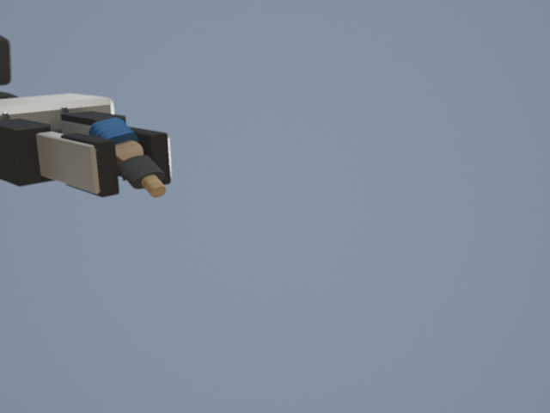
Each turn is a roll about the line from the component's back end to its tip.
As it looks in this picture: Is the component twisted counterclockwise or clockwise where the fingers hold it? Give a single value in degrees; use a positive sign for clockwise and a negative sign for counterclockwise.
-11
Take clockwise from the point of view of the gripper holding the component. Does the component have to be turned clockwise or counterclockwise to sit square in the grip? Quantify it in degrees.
counterclockwise, 11°
